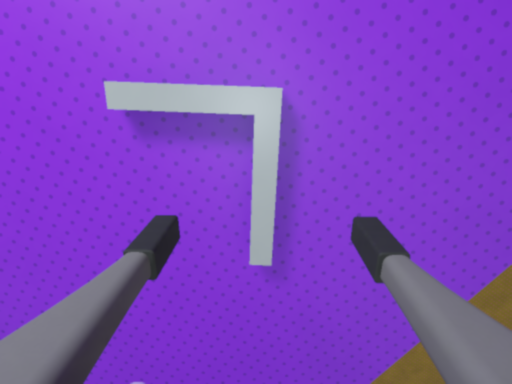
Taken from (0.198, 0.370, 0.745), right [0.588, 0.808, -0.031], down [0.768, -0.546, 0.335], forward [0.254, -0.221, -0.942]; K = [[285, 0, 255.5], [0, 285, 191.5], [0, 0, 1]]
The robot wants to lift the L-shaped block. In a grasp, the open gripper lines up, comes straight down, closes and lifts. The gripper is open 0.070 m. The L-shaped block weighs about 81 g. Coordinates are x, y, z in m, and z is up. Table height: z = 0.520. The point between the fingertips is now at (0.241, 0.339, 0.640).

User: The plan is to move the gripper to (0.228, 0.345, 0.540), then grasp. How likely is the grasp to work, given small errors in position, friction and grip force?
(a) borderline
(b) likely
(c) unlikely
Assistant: a

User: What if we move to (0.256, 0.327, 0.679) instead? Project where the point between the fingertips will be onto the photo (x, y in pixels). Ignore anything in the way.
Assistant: (259, 343)

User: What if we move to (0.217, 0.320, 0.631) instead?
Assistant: (194, 200)

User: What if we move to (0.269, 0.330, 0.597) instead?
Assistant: (278, 238)
